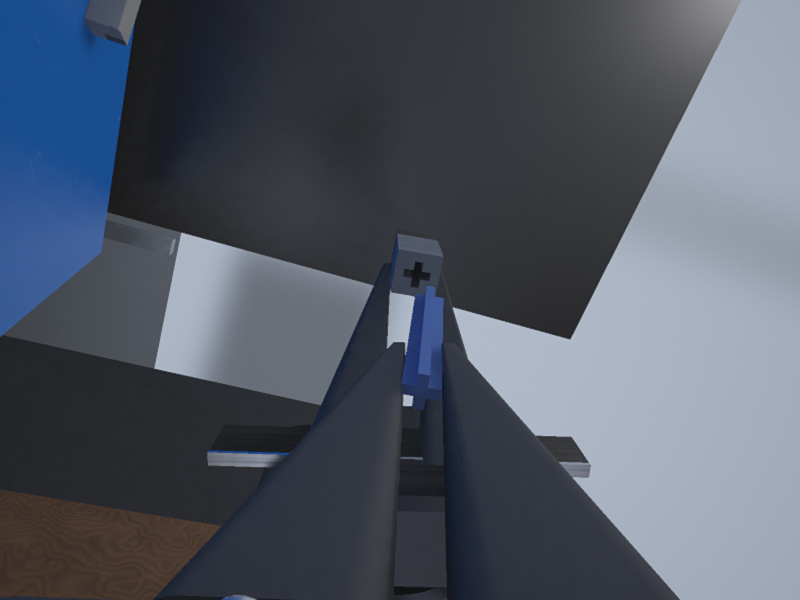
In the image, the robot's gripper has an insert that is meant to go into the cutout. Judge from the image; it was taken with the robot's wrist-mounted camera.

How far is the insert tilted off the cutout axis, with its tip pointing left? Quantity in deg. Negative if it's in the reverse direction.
-6
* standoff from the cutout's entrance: 15.3 mm

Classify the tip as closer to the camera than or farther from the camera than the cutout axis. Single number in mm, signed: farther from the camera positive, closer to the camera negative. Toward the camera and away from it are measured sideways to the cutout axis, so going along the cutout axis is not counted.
3.2
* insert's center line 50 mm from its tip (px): (420, 391)

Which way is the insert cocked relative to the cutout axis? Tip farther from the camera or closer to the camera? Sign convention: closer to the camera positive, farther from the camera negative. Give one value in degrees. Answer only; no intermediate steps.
1
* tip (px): (428, 299)
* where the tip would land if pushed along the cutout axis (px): (425, 283)

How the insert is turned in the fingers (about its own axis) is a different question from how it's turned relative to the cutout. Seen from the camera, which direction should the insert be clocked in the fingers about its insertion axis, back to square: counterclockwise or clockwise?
counterclockwise

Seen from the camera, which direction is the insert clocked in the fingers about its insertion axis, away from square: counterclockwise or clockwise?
clockwise
